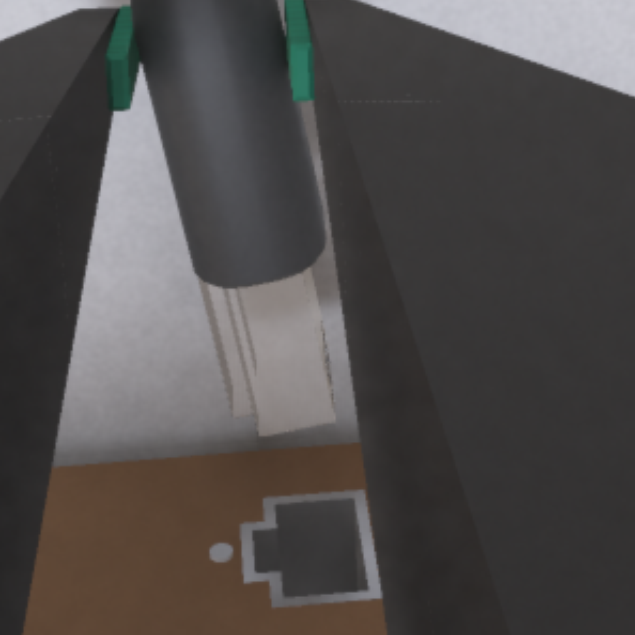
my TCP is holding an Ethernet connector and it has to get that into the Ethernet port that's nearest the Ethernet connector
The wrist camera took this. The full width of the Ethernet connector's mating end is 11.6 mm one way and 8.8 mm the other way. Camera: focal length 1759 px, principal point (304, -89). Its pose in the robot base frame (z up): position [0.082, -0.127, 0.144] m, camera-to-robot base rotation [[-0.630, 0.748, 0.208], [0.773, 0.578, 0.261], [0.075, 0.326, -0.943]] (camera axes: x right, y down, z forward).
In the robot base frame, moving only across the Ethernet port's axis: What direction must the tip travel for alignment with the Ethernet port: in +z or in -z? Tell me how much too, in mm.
+z, 4 mm

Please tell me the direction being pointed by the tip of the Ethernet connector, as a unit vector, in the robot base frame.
[0.64, 0.77, 0.00]

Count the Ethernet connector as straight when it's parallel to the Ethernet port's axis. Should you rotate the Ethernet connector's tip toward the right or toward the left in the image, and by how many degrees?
Toward the left, 9°

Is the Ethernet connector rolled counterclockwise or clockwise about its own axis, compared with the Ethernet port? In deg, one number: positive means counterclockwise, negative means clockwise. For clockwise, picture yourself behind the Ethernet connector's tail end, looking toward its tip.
-2

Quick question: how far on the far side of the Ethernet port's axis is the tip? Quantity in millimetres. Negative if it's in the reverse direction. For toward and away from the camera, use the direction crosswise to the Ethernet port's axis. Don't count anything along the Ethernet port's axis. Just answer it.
4

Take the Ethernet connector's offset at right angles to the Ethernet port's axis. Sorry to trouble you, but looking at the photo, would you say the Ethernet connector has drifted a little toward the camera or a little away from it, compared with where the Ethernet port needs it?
away

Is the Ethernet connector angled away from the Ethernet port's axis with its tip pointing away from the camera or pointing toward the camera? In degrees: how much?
0 degrees

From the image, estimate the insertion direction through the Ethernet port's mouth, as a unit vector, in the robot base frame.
[0.75, 0.66, 0.00]
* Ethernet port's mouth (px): (320, 546)
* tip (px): (295, 390)
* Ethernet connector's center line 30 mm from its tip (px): (222, 84)
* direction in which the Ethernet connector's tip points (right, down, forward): [0.19, 0.92, 0.33]
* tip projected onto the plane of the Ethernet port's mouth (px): (301, 516)
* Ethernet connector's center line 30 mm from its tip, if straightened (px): (279, 76)
